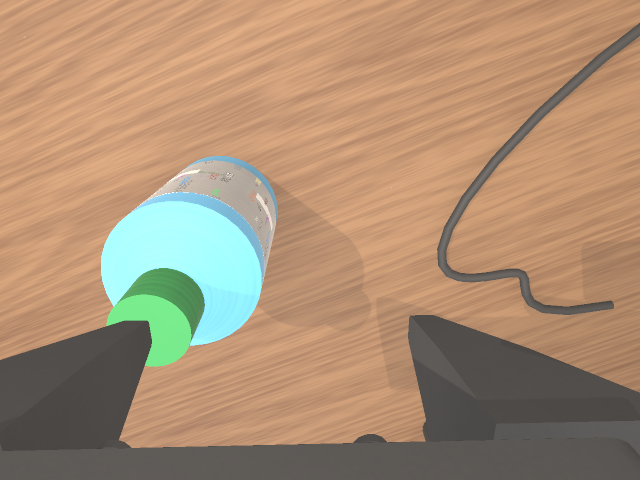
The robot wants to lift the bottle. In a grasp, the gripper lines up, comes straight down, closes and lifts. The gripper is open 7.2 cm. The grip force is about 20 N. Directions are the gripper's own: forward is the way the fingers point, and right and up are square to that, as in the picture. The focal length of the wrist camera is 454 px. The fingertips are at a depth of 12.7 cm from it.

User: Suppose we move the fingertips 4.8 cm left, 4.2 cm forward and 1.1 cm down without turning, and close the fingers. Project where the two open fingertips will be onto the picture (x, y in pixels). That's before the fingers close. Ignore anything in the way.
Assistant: (63, 297) and (257, 294)

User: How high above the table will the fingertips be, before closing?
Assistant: 11.8 cm

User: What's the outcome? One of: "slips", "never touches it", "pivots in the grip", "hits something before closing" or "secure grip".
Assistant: secure grip

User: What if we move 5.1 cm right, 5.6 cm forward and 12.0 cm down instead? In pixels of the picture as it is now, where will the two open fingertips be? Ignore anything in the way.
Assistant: (328, 478) and (474, 475)

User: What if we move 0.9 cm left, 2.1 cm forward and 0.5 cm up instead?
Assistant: (142, 283) and (369, 279)

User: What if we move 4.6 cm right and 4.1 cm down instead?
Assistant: (316, 441) and (546, 436)

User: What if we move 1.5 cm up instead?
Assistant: (142, 282) and (411, 277)

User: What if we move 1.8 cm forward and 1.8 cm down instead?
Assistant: (176, 349) and (394, 344)

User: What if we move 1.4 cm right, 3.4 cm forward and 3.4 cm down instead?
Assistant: (231, 359) and (422, 356)
